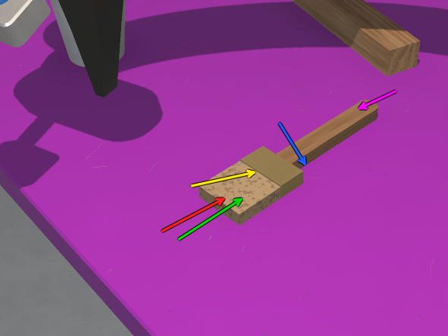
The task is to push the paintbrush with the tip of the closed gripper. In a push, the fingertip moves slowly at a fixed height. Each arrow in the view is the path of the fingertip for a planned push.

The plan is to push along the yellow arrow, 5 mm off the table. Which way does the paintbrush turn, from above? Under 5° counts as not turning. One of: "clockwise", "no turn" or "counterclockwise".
counterclockwise
